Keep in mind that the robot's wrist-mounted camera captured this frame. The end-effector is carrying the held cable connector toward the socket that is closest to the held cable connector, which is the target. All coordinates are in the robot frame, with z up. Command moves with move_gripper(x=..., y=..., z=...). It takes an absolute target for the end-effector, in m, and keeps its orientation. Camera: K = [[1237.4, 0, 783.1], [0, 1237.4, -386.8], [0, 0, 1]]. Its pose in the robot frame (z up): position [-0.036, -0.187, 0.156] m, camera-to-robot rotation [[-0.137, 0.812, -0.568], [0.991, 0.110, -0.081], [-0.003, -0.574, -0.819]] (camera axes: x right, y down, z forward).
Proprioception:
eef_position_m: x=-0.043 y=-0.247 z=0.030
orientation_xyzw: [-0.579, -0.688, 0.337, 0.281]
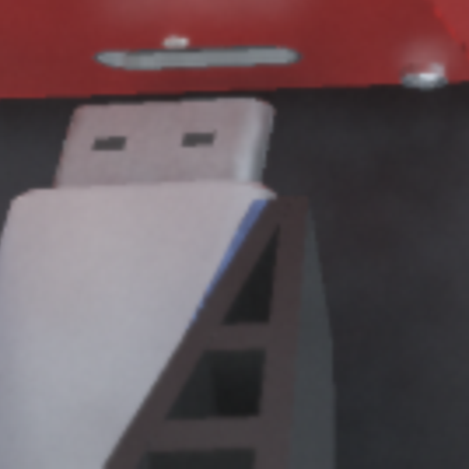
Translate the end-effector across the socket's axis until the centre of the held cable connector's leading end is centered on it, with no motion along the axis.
move_gripper(x=-0.043, y=-0.245, z=0.032)
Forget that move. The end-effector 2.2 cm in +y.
move_gripper(x=-0.043, y=-0.225, z=0.030)
